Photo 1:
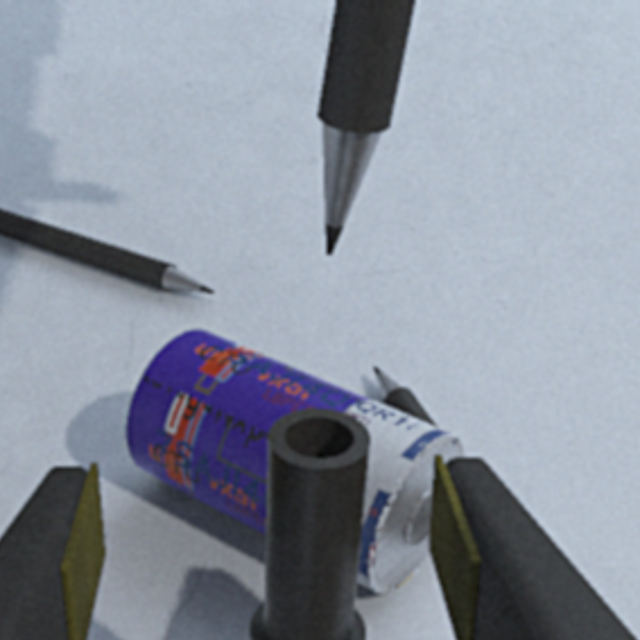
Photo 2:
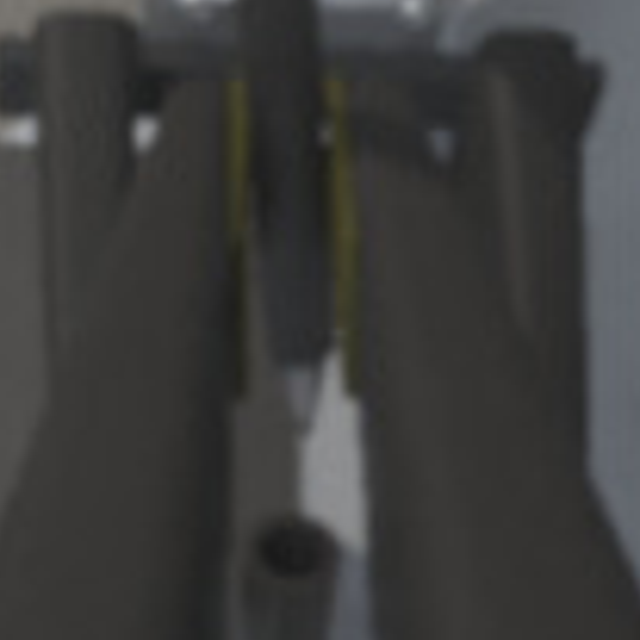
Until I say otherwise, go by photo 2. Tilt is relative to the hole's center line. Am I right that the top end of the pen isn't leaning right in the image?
Yes
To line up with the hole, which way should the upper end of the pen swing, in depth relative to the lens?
Away from the lens
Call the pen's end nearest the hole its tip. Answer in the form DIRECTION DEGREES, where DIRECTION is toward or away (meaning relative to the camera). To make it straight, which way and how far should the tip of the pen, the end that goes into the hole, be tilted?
toward 2.6
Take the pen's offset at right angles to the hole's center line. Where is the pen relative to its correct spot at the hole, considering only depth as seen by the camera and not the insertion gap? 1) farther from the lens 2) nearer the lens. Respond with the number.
2
